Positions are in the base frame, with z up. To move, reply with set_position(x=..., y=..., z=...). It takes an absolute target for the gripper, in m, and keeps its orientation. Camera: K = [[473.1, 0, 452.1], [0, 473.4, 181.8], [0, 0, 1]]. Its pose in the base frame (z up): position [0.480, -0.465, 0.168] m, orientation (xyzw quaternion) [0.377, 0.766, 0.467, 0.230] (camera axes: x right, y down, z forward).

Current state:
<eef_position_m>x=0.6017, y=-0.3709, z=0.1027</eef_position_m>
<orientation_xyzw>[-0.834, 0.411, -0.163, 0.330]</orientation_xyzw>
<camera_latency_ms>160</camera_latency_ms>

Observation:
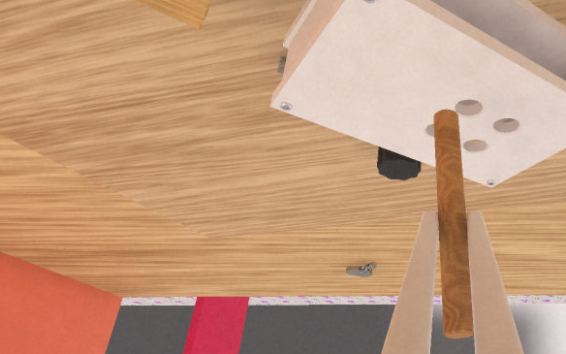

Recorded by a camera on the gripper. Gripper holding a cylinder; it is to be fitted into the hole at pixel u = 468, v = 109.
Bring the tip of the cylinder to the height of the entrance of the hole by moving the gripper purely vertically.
set_position(x=0.6017, y=-0.3709, z=0.0838)

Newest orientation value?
[-0.834, 0.411, -0.163, 0.330]
